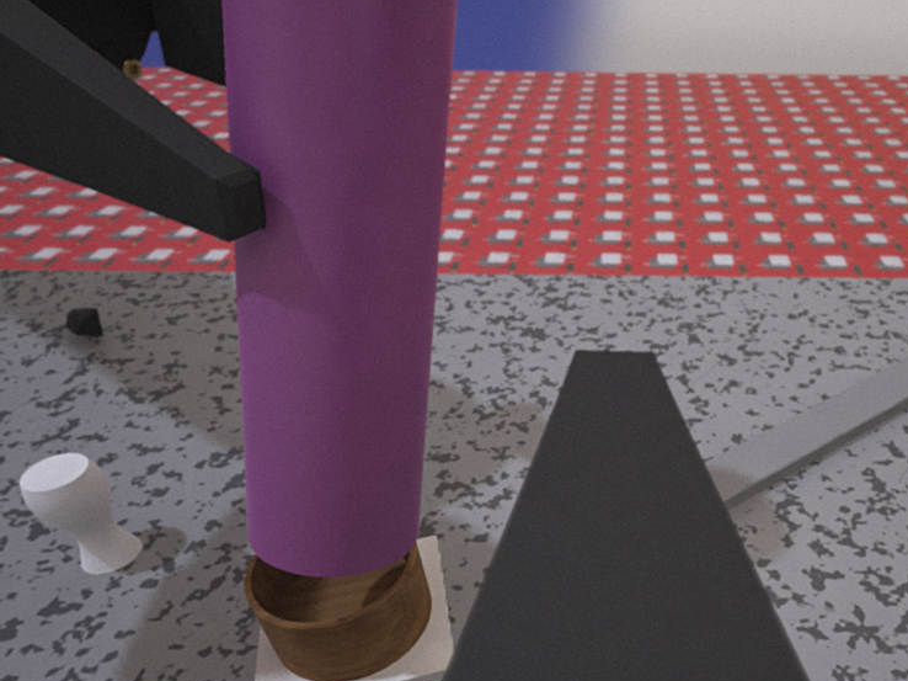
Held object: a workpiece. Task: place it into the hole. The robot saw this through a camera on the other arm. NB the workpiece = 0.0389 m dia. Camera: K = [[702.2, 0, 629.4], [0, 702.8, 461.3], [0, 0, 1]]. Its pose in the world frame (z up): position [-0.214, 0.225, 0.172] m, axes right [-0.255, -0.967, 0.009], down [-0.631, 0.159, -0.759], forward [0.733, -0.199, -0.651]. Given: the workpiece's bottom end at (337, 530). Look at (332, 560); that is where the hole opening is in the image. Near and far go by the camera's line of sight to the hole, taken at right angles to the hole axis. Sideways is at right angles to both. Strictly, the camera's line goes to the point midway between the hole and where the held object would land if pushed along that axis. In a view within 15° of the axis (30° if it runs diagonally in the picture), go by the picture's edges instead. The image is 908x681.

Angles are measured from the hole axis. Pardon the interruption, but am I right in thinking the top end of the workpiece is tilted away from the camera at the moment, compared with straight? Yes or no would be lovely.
Yes
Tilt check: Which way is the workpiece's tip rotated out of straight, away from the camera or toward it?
The tip is rotated 7.5° toward the camera.
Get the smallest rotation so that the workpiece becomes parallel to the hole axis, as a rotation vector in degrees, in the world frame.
[-14, -12, 0]
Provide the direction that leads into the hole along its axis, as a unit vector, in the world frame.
[0.00, 0.00, -1.00]
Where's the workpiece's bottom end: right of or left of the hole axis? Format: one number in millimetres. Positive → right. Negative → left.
4
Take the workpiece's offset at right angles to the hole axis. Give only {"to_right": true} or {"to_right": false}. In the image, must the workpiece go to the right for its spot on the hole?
{"to_right": false}
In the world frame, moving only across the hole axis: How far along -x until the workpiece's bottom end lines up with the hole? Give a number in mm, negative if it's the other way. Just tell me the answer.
-6
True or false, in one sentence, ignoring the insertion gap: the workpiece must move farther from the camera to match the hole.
True, it must move farther from the camera.
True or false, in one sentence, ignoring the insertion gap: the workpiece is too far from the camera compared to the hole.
False, it is not too far from the camera.
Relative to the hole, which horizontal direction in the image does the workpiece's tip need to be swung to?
Right
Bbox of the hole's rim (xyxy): [250, 507, 410, 622]
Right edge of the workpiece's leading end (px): (415, 520)
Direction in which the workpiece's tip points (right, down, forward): [-0.19, 0.89, 0.42]
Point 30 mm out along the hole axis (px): (299, 476)
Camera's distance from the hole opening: 20.6 cm
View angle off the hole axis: 46.0°
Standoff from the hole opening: 16 mm
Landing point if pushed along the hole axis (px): (352, 572)
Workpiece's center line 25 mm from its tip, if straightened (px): (307, 453)
